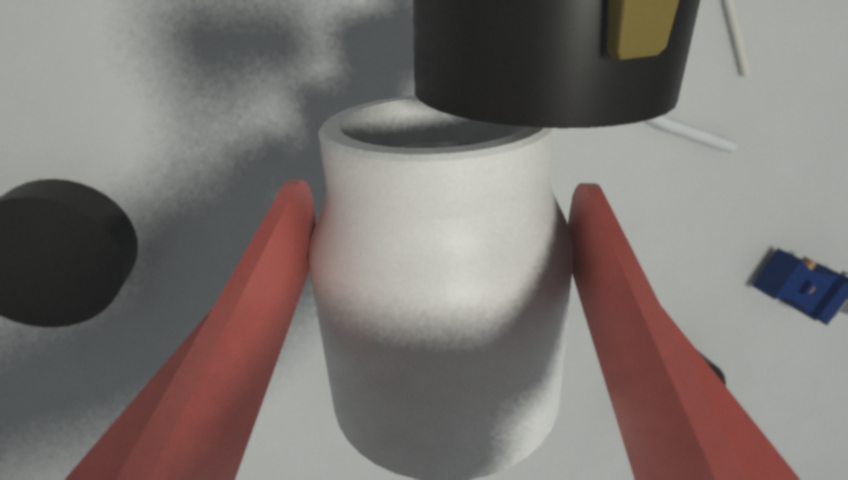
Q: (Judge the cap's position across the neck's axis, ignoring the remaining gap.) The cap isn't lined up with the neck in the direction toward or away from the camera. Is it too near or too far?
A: Too far

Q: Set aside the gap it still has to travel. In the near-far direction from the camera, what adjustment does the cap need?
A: Move it nearer the camera.

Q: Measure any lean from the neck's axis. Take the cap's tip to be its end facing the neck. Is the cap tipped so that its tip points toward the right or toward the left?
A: Its tip points toward the left.

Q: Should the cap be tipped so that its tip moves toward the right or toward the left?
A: Its tip should move toward the right.

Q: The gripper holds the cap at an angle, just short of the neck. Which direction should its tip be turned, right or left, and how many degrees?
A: Right, 2.4 degrees

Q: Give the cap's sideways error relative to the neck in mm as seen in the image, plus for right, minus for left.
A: +22.2 mm
